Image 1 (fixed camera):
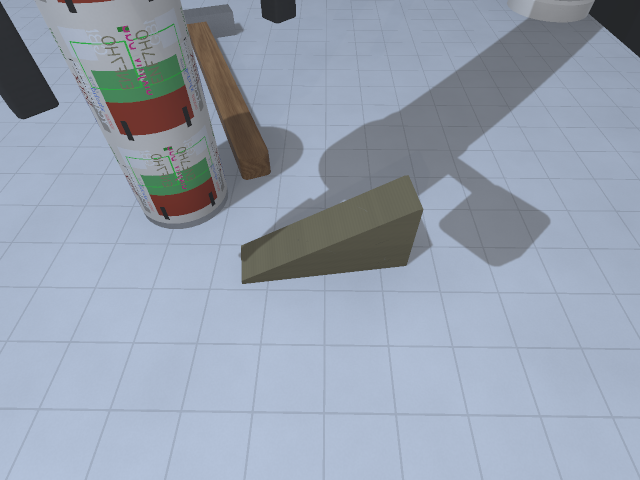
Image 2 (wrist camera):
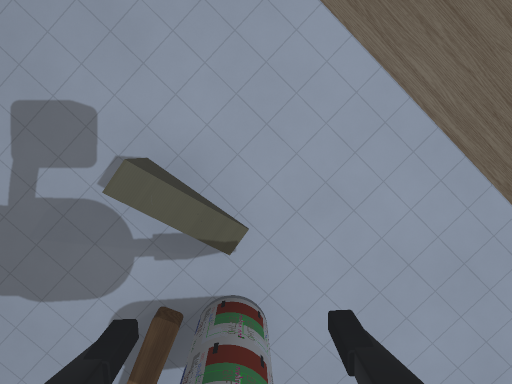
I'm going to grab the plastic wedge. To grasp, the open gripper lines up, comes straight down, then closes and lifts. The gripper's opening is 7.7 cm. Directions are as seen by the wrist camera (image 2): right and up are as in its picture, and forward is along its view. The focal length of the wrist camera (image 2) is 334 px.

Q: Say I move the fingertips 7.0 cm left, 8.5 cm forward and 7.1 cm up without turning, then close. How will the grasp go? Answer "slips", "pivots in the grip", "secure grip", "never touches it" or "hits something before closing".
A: slips

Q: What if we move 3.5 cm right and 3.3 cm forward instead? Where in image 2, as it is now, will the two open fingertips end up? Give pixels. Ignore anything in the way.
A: (231, 302) and (382, 295)

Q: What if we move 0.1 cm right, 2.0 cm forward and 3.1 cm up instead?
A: (154, 245) and (319, 238)
